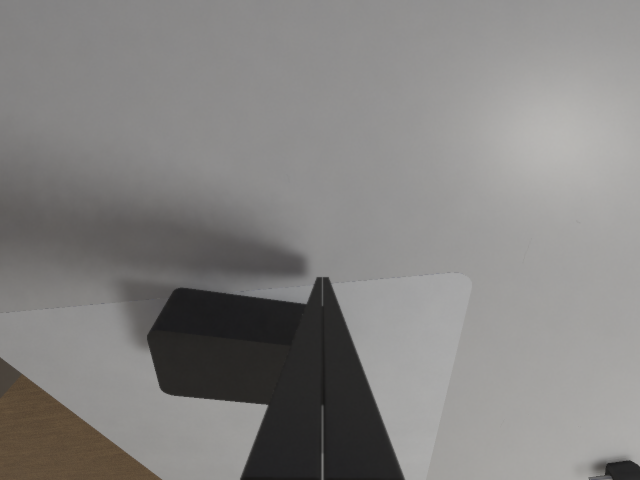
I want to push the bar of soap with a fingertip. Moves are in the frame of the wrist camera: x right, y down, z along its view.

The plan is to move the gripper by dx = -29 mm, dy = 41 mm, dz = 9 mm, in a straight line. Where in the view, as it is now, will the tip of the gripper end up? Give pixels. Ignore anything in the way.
(262, 368)

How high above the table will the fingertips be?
27 mm

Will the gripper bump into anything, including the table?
Yes.

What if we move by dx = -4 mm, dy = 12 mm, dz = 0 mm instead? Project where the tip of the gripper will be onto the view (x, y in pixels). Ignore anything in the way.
(313, 311)
